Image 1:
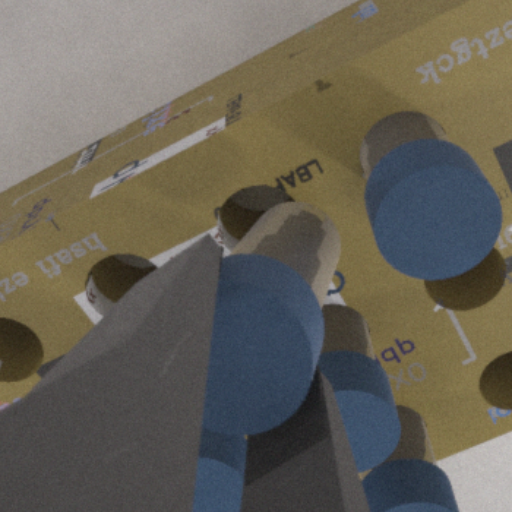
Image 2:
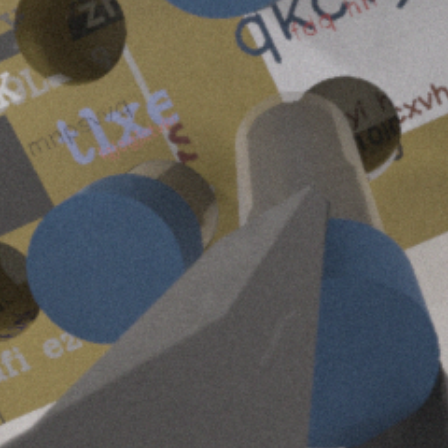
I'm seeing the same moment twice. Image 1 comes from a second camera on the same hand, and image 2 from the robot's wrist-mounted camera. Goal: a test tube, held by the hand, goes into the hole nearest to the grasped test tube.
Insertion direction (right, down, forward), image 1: [-0.03, -0.44, 0.90]
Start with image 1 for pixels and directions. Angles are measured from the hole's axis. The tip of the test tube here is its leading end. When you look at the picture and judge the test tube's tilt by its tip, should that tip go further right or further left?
The tip should go further left.
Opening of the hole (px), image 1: (260, 224)
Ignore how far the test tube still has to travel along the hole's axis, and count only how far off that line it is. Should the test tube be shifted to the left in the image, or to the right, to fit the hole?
It should be shifted to the left.
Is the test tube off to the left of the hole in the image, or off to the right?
It's off to the right.
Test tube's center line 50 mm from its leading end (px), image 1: (252, 320)
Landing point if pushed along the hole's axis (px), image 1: (294, 221)
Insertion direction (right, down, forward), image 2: [0.02, -0.18, 0.98]
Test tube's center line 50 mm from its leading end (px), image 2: (322, 292)
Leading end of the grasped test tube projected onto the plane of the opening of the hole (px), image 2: (301, 132)
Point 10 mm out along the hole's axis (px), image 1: (260, 243)
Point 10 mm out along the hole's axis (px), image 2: (341, 140)
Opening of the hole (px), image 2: (345, 131)
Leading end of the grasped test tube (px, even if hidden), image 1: (296, 244)
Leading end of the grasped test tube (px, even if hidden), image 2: (294, 143)
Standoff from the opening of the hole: 12 mm
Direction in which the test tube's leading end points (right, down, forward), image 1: [0.18, -0.22, 0.96]
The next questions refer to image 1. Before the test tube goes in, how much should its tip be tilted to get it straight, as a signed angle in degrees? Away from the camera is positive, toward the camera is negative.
-14°
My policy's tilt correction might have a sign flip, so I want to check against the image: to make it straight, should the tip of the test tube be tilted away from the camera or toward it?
The tip should be tilted toward the camera.
